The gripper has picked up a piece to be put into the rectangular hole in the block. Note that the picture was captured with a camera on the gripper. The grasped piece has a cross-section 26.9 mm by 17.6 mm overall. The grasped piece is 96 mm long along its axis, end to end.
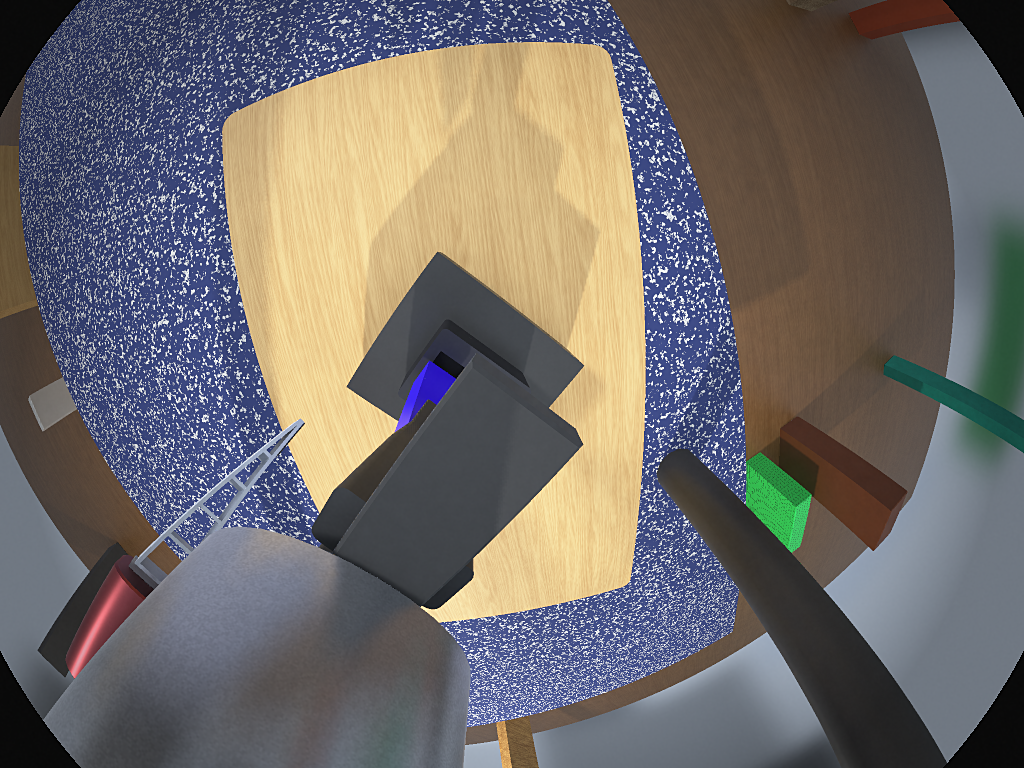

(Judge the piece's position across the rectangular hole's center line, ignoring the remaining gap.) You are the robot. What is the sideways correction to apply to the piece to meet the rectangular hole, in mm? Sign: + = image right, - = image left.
+6.0 mm

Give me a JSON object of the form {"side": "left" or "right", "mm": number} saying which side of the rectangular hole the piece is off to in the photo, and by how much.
{"side": "left", "mm": 6.0}

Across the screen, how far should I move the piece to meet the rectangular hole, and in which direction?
6.0 mm to the right

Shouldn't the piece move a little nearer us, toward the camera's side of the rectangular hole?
Yes

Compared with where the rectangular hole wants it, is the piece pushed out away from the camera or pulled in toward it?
Pushed out

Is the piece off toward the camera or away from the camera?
away from the camera
